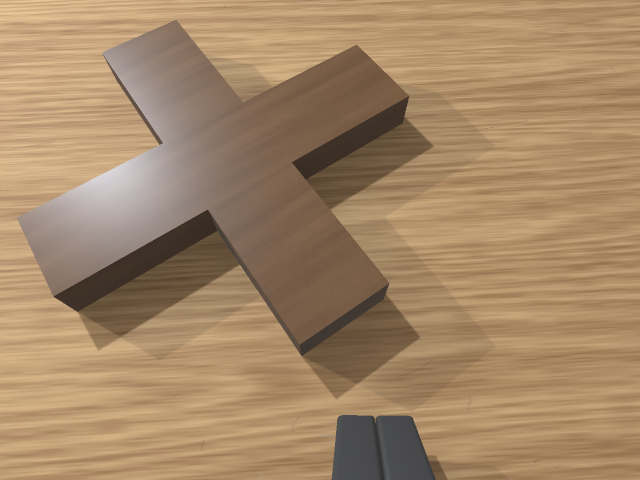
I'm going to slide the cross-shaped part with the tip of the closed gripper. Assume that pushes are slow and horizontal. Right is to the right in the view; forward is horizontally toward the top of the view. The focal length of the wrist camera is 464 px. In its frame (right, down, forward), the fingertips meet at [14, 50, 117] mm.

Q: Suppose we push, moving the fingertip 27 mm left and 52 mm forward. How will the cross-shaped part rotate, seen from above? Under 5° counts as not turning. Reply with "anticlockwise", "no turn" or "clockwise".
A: no turn

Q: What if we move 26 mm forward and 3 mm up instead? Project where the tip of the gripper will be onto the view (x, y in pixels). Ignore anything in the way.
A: [370, 332]
